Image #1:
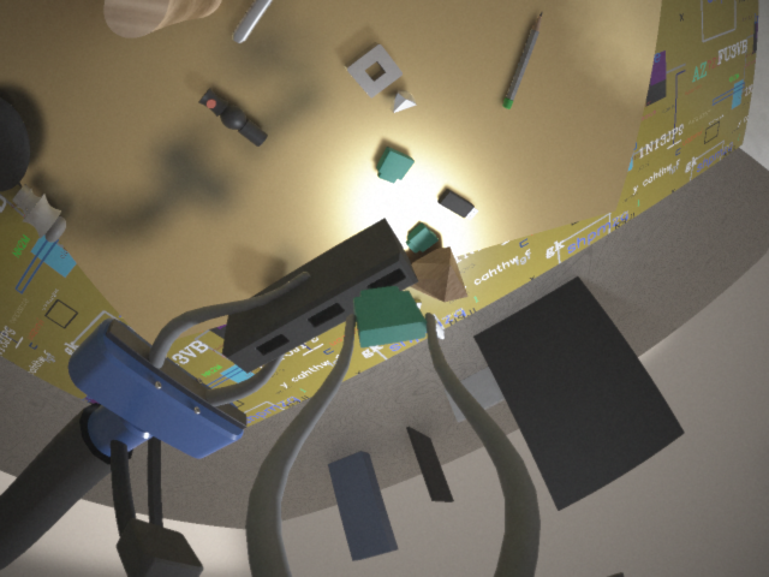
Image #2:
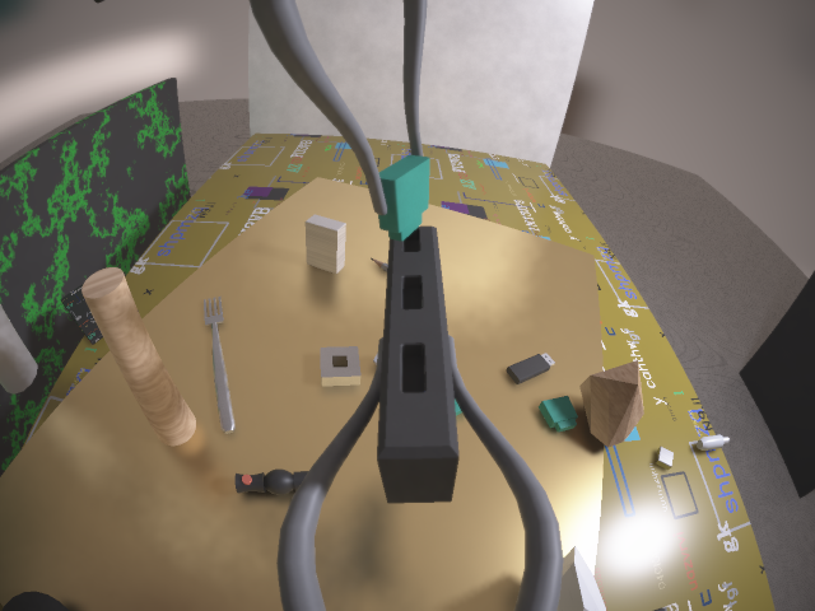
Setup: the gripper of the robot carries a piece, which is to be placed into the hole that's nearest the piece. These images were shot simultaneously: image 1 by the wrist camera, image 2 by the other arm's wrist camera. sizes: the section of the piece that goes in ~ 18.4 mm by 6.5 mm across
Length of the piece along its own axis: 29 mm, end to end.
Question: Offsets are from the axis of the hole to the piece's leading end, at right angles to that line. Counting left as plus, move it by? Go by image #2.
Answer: -2.1 mm

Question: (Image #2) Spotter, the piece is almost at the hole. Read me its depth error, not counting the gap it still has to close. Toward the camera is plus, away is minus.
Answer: +4.5 mm

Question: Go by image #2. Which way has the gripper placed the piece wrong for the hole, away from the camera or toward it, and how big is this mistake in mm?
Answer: Toward the camera, 4.5 mm.

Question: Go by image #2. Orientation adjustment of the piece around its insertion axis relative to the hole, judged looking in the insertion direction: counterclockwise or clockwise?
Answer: counterclockwise

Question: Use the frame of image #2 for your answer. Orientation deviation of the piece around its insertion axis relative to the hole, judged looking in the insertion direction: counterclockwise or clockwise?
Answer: clockwise

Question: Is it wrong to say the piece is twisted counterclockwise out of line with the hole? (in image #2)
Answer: Yes

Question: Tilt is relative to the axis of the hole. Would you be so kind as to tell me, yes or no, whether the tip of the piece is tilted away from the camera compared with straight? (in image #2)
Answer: No
